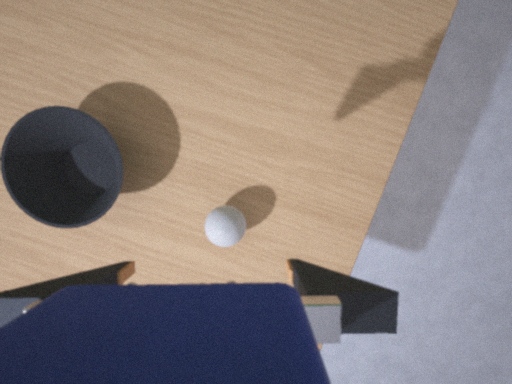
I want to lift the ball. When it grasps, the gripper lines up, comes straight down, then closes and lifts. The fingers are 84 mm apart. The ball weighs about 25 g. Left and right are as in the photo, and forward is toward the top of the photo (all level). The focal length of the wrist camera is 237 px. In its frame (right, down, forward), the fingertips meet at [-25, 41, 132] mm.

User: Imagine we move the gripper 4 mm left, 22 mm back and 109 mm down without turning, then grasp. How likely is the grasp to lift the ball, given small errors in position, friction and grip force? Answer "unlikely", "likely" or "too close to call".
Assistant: unlikely

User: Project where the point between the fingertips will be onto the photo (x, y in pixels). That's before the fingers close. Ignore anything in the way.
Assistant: [226, 241]

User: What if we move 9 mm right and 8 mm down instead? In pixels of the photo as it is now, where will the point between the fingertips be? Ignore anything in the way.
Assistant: [228, 260]
